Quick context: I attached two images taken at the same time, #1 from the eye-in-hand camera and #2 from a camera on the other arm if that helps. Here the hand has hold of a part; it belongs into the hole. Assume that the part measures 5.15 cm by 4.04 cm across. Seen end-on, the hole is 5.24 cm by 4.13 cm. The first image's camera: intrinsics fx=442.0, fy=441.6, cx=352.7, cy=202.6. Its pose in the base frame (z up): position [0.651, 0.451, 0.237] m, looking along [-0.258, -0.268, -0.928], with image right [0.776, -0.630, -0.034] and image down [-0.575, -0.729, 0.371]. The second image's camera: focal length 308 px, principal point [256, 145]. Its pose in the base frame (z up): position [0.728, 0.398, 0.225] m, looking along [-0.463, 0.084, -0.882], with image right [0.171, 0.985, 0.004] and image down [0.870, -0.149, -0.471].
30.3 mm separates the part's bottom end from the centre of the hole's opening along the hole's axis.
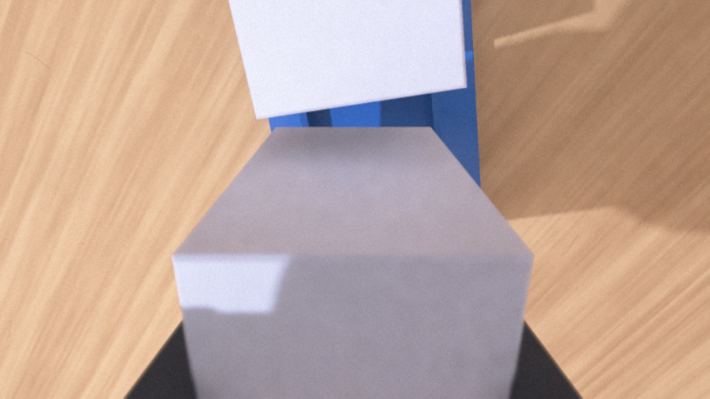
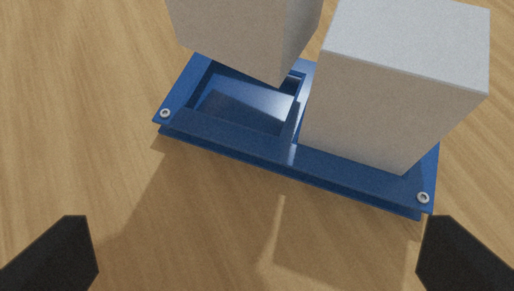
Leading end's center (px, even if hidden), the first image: [353, 217]
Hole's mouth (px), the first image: [378, 179]
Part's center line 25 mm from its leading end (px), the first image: [353, 259]
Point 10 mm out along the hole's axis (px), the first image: [379, 188]
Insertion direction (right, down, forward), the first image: [0.03, -0.37, 0.93]
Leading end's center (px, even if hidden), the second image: [249, 36]
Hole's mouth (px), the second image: [245, 90]
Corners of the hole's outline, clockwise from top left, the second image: [216, 51], [302, 75], [279, 135], [184, 105]
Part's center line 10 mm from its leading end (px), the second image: [248, 19]
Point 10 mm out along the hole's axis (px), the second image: [244, 77]
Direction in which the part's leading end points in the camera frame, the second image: [0.00, 0.44, 0.90]
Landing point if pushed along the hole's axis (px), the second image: [250, 79]
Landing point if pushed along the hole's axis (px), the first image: [356, 182]
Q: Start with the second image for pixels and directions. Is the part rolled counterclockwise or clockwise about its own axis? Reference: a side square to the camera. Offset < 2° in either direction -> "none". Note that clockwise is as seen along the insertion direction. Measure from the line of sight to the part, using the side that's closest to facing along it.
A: Clockwise
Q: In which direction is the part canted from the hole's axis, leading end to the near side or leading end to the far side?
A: Far side
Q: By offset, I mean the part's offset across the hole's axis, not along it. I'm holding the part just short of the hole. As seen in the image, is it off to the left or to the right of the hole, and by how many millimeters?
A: To the right, 3 mm
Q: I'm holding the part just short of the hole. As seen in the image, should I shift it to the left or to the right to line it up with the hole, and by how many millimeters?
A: To the left, 3 mm
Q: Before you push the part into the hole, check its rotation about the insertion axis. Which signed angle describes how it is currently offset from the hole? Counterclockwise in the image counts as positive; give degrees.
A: -9°
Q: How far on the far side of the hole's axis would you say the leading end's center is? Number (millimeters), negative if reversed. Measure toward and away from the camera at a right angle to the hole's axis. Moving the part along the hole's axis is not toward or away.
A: 7
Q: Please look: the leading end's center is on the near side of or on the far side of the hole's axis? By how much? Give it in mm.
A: 7 mm to the far side
